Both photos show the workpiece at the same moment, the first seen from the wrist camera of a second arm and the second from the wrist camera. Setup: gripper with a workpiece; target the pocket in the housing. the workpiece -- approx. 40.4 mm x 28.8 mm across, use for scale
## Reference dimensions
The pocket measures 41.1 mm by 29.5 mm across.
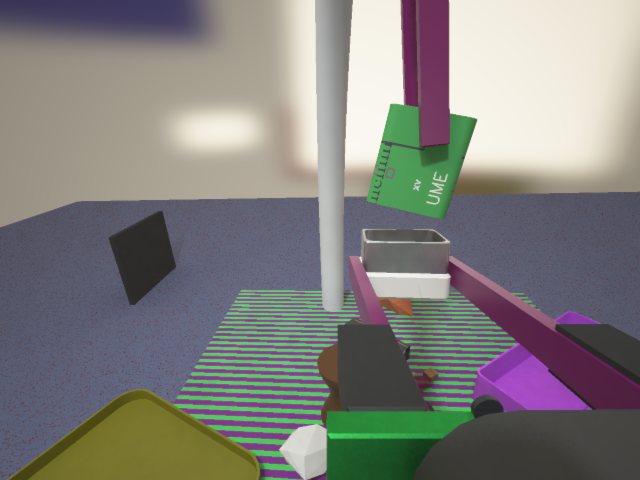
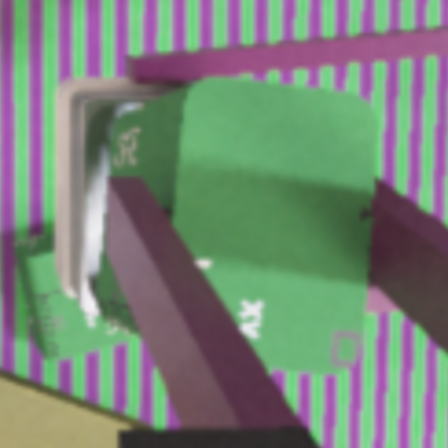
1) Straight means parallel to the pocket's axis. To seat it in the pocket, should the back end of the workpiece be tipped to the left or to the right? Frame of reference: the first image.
left
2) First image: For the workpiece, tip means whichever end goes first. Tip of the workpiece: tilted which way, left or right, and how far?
12° to the left
